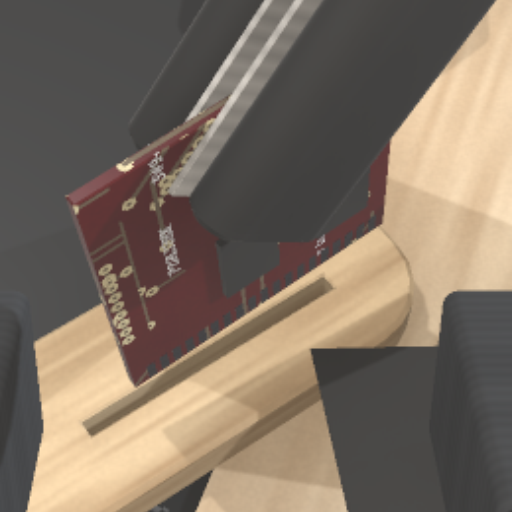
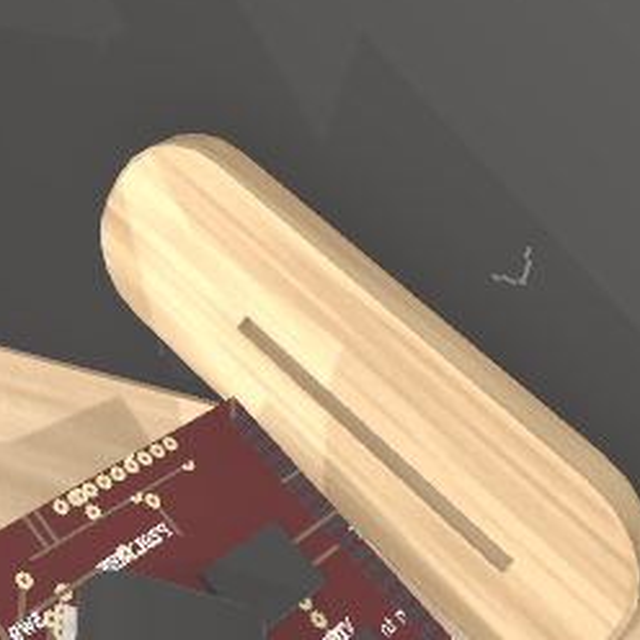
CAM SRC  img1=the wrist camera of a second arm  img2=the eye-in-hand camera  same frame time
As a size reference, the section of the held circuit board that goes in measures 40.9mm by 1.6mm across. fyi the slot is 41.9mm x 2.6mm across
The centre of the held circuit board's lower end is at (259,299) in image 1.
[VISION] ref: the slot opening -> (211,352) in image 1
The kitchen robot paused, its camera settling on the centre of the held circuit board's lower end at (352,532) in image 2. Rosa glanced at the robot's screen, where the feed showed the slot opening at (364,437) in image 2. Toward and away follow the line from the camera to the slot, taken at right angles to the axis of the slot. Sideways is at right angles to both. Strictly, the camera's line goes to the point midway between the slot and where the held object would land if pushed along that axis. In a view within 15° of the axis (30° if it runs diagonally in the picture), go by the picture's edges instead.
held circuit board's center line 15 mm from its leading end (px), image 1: (253,245)
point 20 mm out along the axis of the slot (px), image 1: (210,275)
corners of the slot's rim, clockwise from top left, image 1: (81,421), (323,274), (334,286), (90,435)
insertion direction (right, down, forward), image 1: [-0.01, 0.51, 0.86]
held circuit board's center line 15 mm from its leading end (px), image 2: (276,591)
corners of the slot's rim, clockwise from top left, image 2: (243,315), (511,561), (500,575), (235,329)
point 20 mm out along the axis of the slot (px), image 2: (286,513)
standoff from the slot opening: 11.7 mm
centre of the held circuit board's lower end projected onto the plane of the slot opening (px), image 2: (394,486)
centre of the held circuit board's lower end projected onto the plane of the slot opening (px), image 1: (256,342)

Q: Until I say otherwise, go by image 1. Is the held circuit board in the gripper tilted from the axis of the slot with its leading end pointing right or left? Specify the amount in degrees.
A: right, 4°

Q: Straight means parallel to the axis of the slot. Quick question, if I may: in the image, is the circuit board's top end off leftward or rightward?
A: It is off 4° leftward.

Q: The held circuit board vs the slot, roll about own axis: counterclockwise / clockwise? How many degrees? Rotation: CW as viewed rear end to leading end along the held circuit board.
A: 0°

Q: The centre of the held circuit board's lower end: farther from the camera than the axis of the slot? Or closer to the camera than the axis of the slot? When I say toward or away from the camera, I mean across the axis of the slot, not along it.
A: farther

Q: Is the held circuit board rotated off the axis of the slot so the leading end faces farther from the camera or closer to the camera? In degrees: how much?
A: farther, 5°

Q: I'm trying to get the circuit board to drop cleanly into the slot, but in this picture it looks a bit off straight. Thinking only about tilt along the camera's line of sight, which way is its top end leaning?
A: Toward the camera
